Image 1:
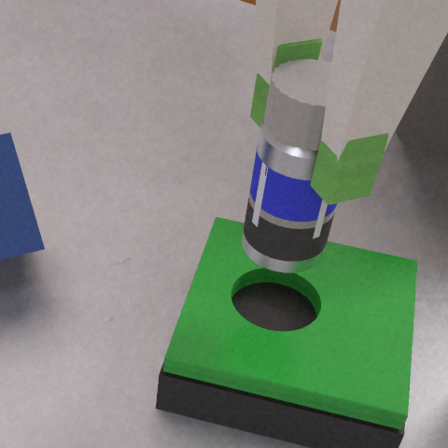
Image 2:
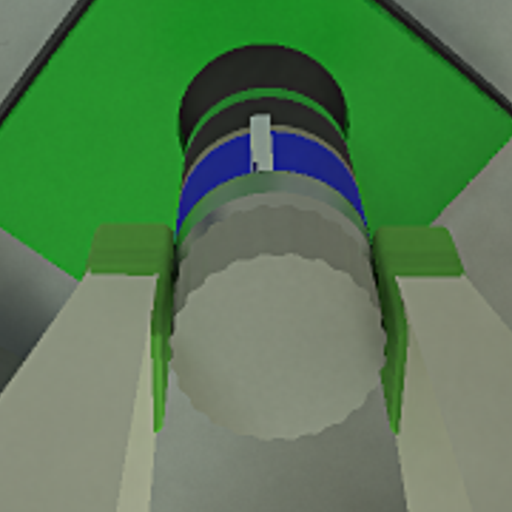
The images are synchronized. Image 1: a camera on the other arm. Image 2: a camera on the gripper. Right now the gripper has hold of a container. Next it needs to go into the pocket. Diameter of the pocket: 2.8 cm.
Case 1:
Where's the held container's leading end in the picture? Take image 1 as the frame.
x=281, y=250
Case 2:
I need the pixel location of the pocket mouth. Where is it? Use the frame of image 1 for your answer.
x=276, y=298
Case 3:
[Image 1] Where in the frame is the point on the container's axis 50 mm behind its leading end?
x=315, y=94
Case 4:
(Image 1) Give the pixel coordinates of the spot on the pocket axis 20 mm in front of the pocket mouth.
x=287, y=248
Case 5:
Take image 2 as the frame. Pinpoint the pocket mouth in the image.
x=263, y=126
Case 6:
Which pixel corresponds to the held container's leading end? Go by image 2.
x=266, y=161
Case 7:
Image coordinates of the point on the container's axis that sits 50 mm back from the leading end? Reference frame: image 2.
x=277, y=335
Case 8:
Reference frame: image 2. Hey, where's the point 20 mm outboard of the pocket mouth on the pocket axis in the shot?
x=265, y=172
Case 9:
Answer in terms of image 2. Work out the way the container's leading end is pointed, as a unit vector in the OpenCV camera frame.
[-0.01, -0.47, 0.89]
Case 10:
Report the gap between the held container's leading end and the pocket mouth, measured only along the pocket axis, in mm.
20 mm
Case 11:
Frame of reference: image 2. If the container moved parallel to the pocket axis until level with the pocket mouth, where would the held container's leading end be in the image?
x=264, y=115
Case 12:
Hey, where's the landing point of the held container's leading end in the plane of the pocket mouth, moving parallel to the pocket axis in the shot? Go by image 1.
x=270, y=299
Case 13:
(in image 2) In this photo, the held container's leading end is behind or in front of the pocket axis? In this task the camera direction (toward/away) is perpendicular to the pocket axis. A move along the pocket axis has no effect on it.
In front
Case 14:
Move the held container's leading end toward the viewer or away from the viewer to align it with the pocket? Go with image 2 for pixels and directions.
Away
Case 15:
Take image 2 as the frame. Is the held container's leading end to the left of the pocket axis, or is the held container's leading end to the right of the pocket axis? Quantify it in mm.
0 mm
